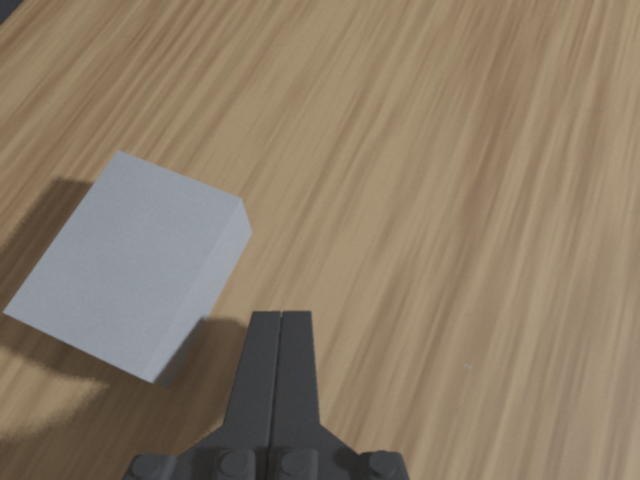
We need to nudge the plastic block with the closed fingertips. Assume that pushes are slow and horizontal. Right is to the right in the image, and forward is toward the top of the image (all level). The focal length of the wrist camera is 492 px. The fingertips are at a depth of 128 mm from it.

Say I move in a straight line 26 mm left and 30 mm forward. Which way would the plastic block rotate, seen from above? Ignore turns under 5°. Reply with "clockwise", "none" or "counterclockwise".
counterclockwise
